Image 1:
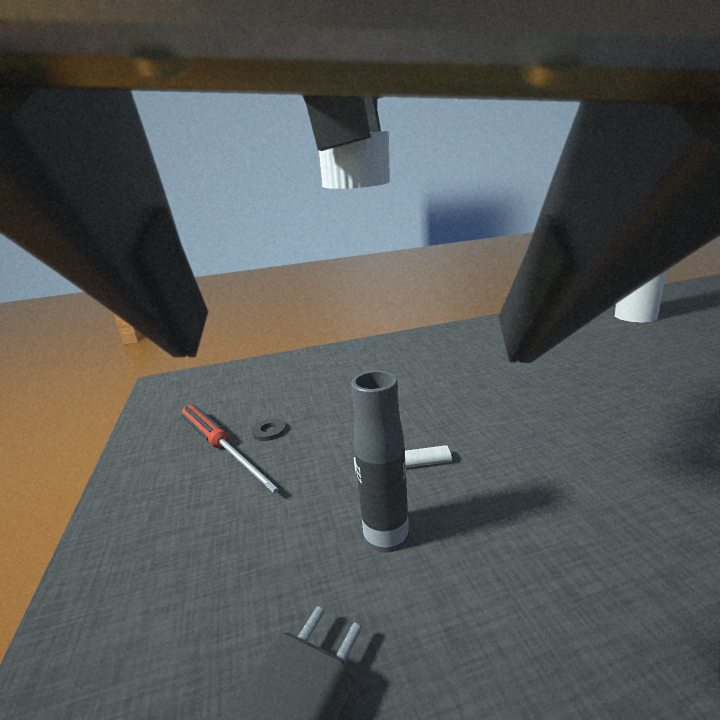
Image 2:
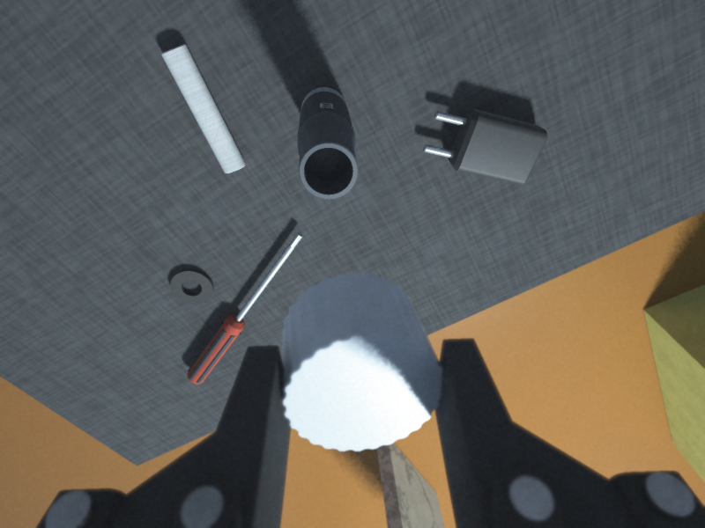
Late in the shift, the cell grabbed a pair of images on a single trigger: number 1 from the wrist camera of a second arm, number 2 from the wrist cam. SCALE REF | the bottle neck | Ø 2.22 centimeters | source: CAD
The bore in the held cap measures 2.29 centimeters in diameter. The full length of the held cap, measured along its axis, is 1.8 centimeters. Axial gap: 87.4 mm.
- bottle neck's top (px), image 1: [374, 380]
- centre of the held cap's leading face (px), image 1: [356, 184]
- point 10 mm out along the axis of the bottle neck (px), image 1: [372, 361]
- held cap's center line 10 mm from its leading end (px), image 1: [354, 156]
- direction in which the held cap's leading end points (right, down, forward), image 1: [0.06, 0.88, 0.47]
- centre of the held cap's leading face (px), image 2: [350, 329]
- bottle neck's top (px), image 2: [328, 171]
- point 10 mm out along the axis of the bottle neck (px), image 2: [329, 182]
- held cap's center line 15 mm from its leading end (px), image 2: [363, 385]
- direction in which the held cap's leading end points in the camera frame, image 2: [-0.15, -0.50, 0.85]
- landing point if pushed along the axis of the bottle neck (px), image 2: [334, 173]
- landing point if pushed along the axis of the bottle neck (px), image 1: [372, 382]
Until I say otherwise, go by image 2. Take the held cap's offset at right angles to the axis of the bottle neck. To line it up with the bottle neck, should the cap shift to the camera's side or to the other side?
the camera's side
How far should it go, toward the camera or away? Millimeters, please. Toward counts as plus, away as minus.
+0.7 mm
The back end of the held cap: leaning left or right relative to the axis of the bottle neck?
right
